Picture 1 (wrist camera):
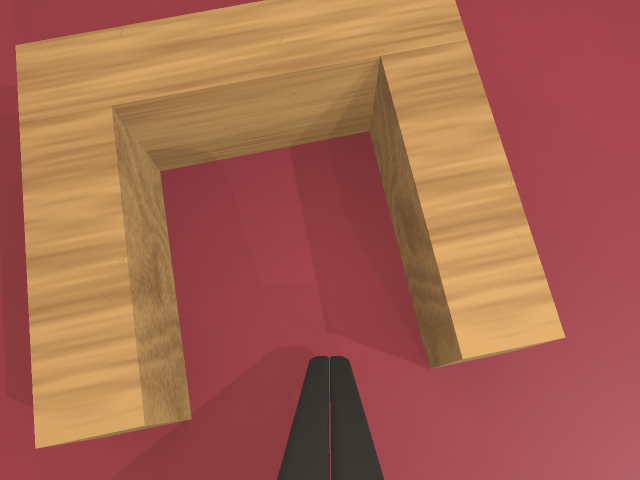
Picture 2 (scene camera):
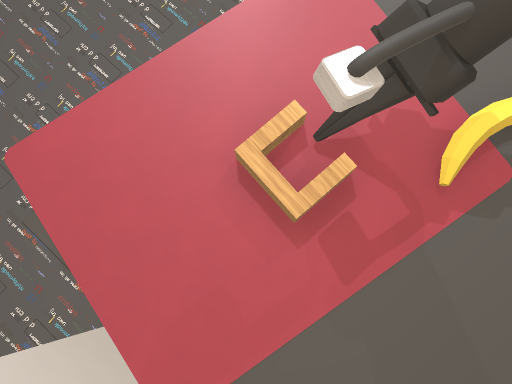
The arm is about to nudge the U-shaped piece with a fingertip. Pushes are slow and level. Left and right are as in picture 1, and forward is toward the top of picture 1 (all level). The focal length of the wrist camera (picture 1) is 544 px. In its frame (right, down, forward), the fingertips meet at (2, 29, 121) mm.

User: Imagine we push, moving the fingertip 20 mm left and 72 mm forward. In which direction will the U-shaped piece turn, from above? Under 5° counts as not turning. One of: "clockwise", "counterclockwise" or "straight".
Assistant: straight
